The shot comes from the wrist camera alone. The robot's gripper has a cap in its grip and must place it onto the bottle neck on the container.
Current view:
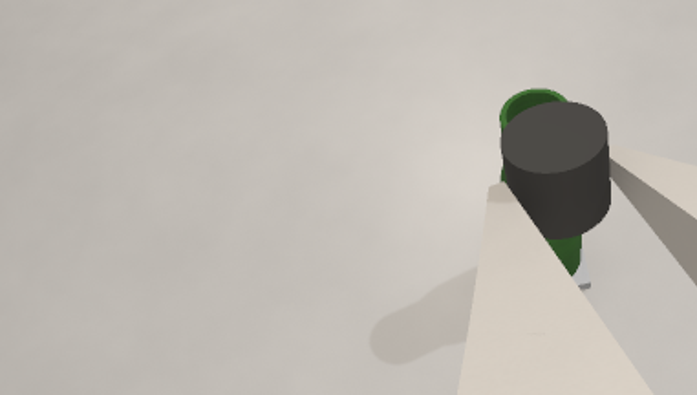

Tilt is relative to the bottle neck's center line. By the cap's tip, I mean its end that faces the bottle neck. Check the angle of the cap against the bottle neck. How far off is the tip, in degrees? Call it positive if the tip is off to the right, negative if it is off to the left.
+3°

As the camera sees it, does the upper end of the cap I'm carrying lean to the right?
No

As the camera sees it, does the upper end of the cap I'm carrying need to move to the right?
Yes

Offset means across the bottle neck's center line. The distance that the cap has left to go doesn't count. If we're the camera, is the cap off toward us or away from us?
toward us

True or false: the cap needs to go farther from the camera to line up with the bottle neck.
True

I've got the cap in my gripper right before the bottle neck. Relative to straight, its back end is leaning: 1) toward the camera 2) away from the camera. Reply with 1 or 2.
2

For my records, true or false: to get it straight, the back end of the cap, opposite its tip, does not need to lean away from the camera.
True

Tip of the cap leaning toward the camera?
Yes

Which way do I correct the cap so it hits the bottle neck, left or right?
left
